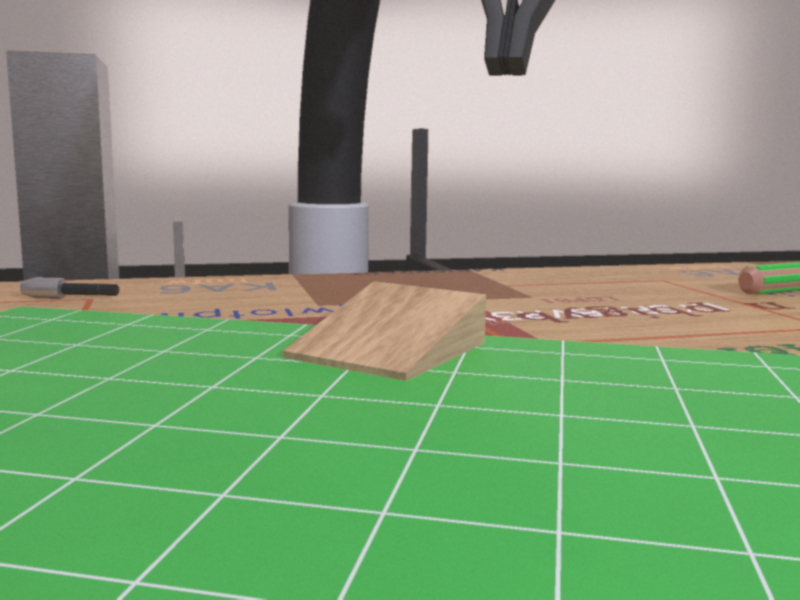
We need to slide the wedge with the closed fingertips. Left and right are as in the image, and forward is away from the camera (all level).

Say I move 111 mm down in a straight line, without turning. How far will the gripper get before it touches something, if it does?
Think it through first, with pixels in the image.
Path of the gripper's tip: [505, 66] to [496, 279]
Height above the table: 123 mm to 12 mm
Nothing is in the way.
Answer: All the way
